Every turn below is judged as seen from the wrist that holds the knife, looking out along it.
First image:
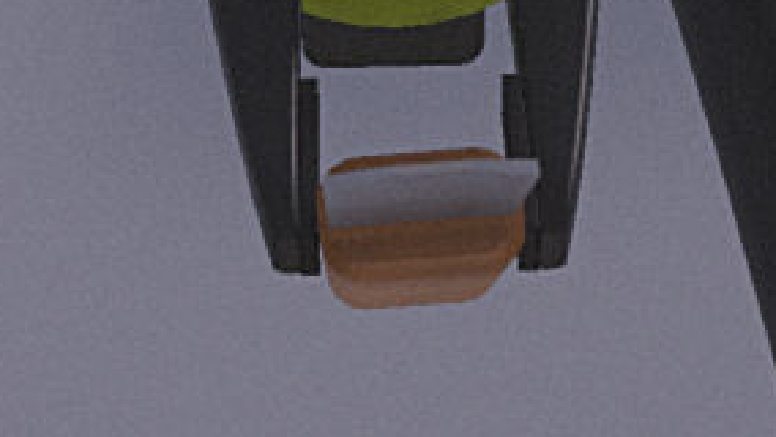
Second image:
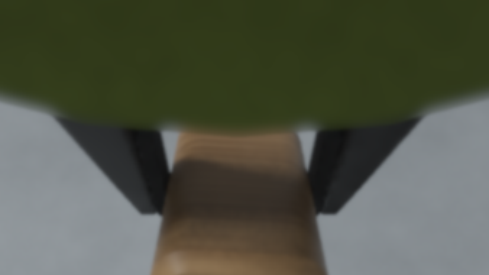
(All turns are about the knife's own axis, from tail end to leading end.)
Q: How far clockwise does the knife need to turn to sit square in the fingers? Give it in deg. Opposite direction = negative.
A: -3
